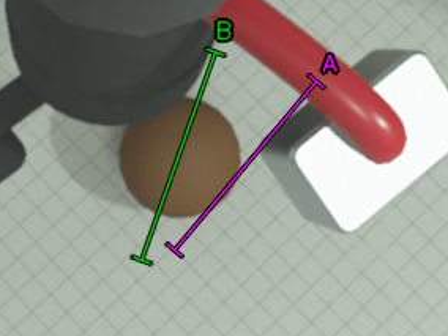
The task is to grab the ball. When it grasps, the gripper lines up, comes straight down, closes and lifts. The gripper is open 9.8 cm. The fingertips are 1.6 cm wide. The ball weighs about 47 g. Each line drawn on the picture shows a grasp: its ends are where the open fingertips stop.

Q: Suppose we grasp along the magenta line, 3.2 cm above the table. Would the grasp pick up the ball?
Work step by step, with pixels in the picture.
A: Open fingertips: (174, 250) and (316, 81)
Way in: clear.
The fingers overlap it by 1.5 cm from their tips.
They only catch its edge, so the first finger pushes it aside.
Answer: No.
